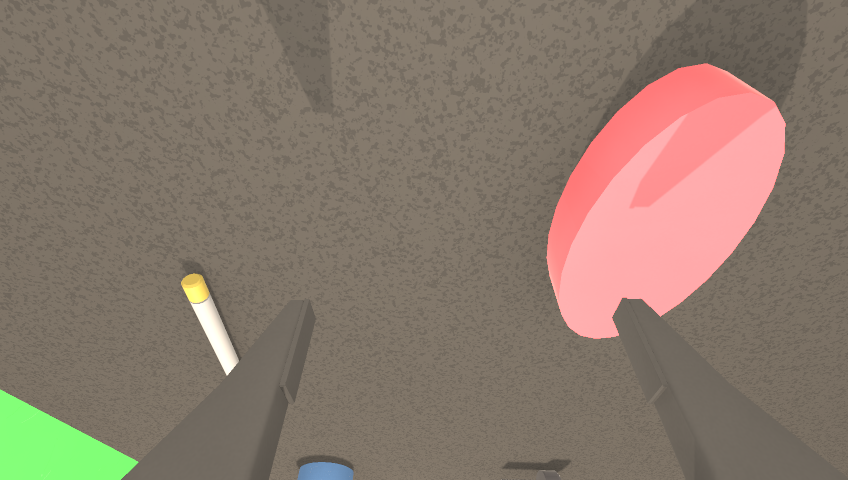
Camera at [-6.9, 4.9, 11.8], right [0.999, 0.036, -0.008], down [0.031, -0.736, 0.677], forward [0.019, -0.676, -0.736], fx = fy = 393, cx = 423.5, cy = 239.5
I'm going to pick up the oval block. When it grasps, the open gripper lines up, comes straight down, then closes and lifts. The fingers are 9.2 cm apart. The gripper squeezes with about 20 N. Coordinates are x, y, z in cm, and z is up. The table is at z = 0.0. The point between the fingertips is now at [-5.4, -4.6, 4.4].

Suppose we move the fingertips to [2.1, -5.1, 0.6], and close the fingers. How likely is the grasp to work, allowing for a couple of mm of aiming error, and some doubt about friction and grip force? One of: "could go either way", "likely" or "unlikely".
likely
